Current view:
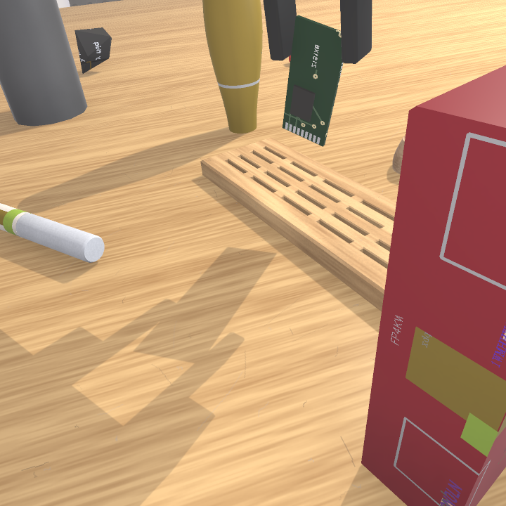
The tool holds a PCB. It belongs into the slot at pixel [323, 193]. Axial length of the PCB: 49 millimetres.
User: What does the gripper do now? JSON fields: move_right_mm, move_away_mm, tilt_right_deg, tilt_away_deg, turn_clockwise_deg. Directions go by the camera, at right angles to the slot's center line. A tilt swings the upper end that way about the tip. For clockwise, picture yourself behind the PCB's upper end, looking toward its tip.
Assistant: {"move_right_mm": 9.4, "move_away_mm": 1.6, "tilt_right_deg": -9, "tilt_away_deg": 17, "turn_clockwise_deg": 23}
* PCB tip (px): (303, 136)
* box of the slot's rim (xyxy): [308, 184, 340, 202]
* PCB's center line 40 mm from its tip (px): (318, 50)
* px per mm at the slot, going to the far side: 1.0
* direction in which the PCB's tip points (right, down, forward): [-0.04, 0.58, 0.82]
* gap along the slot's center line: 29.2 mm
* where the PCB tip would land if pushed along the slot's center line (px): (303, 194)
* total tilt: 19°
